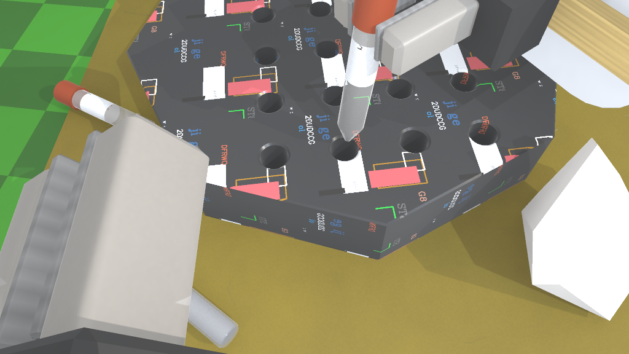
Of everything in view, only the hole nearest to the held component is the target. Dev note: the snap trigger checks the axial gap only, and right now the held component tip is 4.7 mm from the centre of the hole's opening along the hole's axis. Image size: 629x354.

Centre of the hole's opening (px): [344, 147]
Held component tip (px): [347, 139]
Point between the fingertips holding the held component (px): [362, 31]
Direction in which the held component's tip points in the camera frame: [-0.07, 0.58, 0.81]
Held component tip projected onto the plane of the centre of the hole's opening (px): [347, 146]
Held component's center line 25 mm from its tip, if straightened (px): [349, 93]

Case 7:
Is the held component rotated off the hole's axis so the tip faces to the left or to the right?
Left

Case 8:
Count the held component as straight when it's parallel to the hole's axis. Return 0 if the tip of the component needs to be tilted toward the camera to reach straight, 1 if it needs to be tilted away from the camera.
1

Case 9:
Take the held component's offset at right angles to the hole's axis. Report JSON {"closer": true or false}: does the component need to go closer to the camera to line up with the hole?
{"closer": true}

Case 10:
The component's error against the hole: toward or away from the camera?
Away
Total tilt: 7.5 deg
